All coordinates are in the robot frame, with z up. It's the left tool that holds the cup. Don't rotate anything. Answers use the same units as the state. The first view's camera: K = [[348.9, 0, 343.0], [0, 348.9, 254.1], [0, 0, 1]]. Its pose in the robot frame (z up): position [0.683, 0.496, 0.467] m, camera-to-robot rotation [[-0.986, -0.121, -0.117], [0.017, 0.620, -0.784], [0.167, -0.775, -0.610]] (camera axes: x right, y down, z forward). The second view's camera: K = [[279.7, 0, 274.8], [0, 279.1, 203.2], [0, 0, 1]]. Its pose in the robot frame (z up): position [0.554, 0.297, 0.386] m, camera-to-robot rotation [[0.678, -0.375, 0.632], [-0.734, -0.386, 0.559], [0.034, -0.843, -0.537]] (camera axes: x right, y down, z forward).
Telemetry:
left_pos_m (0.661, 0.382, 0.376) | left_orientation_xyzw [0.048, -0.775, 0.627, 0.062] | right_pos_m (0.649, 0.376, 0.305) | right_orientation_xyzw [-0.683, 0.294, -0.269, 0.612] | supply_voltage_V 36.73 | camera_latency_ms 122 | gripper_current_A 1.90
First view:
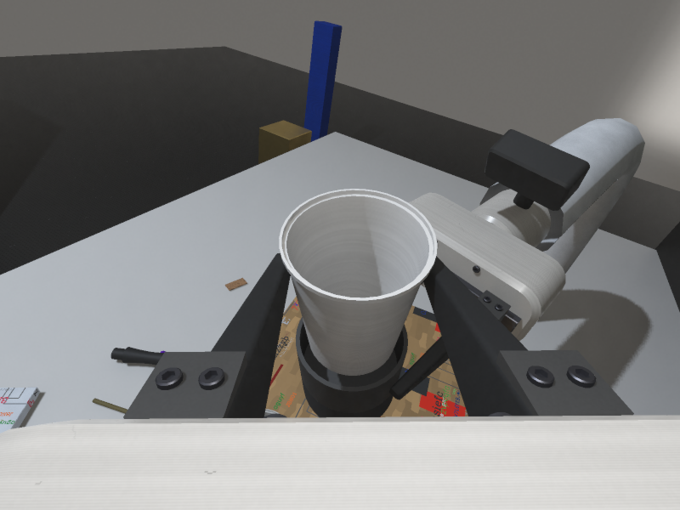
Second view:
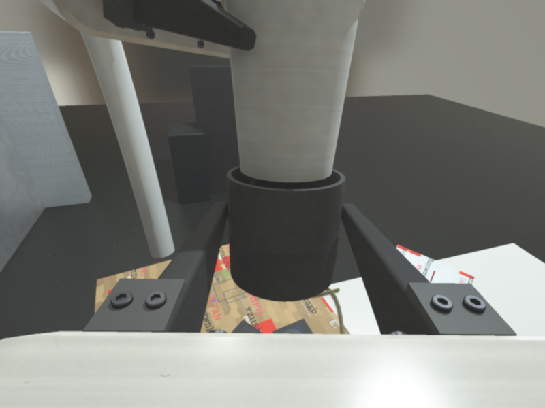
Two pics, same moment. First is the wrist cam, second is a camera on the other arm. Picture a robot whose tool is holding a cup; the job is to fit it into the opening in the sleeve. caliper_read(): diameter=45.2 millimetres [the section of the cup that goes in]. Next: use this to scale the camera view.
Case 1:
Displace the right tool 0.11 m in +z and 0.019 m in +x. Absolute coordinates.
(0.668, 0.376, 0.415)
